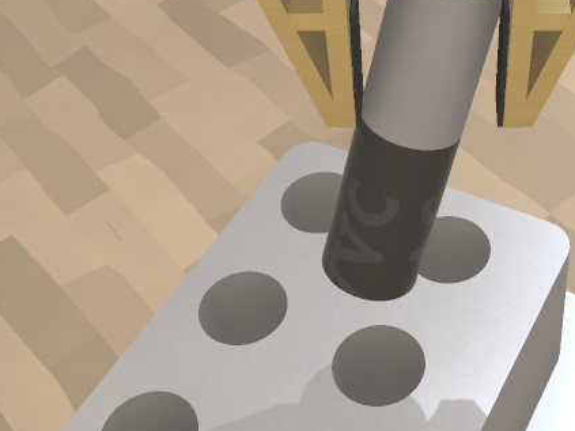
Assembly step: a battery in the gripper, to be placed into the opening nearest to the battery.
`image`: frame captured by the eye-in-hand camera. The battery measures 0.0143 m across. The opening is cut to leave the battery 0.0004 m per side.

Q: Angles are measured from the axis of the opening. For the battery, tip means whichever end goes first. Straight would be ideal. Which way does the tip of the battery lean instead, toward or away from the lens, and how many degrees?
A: Toward the lens, 9.4°

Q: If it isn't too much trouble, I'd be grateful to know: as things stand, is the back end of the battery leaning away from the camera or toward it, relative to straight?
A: Away

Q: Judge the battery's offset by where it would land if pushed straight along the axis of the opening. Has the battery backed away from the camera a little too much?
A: Yes

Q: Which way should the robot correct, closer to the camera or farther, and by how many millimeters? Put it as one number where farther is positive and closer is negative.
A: -0.7 mm

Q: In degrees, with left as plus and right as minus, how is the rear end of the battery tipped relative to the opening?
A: -16.4°
